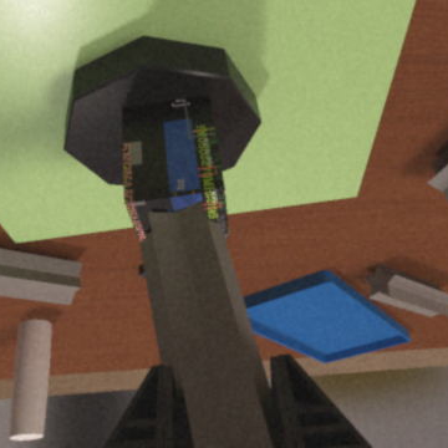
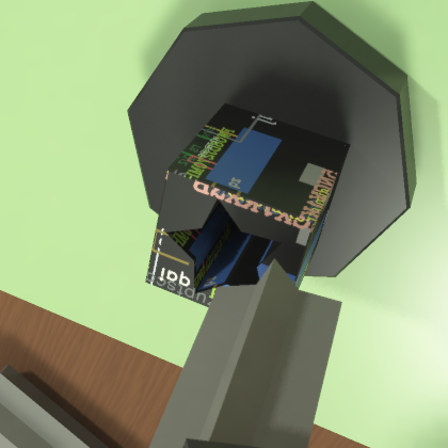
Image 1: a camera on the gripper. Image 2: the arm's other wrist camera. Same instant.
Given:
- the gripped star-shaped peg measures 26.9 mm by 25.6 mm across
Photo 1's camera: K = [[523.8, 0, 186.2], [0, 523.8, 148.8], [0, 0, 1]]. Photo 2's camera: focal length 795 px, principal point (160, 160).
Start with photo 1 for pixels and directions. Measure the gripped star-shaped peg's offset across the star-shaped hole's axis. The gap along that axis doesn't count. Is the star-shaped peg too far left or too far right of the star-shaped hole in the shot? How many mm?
Left, 1 mm
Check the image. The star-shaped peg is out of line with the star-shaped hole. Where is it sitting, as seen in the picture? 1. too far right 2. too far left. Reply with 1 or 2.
2
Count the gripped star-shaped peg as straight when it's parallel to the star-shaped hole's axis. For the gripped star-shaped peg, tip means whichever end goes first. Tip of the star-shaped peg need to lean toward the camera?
Yes
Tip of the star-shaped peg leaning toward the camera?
No
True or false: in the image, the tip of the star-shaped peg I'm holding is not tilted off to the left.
False
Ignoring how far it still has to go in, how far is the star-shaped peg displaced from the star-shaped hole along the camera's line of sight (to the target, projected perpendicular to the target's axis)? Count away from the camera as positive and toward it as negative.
-17 mm
